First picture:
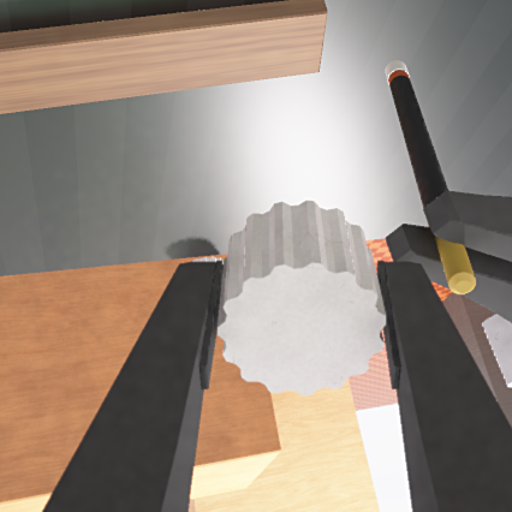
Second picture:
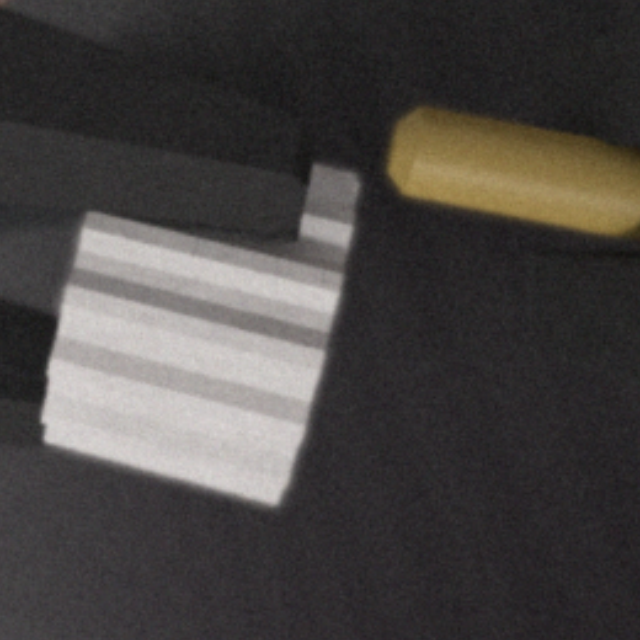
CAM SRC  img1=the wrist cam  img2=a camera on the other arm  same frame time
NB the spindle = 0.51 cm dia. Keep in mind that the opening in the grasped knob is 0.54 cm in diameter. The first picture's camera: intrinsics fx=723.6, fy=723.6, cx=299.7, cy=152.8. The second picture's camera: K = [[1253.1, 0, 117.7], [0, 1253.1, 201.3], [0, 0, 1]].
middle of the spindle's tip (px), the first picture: [463, 286]
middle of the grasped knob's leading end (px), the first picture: [298, 263]
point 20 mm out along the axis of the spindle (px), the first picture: [487, 365]
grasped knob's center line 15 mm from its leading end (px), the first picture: [301, 317]
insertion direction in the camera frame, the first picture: [0.00, -0.47, 0.88]
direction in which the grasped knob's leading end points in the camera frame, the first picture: [-0.04, -0.45, 0.89]
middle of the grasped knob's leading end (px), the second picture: [315, 337]
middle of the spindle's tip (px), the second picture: [393, 146]
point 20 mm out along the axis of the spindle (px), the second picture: [56, 82]
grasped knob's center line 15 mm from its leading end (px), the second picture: [134, 290]
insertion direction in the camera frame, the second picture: [0.97, 0.20, -0.13]
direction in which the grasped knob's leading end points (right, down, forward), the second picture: [0.96, 0.24, -0.11]
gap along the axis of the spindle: 0.8 mm
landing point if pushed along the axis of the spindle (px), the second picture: [325, 340]
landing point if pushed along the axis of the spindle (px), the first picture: [298, 261]

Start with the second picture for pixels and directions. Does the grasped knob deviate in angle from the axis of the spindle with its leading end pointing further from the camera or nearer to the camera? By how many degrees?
further, 1 degree

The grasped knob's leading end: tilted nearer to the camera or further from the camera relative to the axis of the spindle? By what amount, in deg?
further, 1 degree

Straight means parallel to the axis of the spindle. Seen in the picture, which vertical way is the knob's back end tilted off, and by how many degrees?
Up, 3°

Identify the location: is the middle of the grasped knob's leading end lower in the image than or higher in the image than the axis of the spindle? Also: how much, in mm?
lower, 13.5 mm

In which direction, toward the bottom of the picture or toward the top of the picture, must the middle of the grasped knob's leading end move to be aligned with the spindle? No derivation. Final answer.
up

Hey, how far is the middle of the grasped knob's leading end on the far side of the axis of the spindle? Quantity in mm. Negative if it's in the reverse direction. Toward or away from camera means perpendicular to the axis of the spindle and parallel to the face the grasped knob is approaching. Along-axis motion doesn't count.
28.3

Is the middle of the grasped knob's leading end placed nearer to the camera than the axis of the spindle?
no
